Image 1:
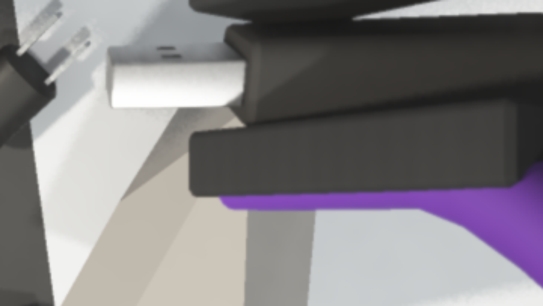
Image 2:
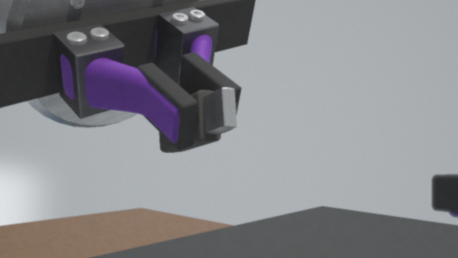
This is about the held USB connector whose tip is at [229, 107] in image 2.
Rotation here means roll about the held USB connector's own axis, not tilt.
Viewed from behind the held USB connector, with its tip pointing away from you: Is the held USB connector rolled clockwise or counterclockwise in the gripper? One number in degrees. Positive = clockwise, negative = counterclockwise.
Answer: -19.7

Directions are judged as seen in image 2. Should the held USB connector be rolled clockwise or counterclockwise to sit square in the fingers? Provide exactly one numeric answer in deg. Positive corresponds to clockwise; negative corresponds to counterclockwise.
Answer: -19.7

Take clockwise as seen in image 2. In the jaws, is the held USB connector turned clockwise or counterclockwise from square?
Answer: Clockwise

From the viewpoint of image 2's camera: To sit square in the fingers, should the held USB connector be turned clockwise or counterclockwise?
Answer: Counterclockwise
